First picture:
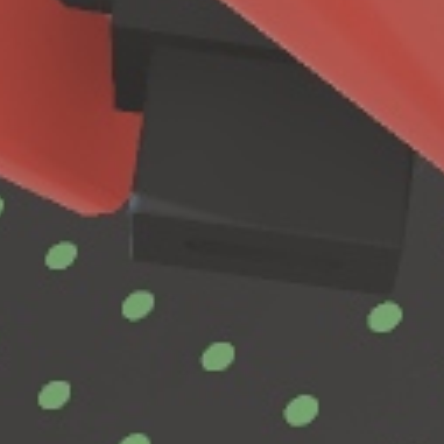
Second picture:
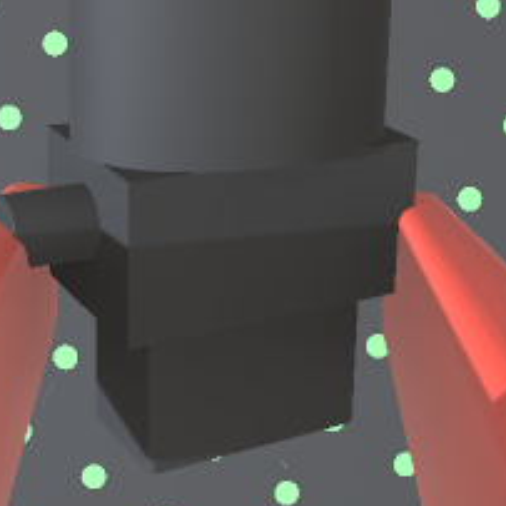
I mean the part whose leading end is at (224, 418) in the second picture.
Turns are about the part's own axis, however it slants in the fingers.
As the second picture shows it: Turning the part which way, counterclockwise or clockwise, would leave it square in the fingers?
clockwise
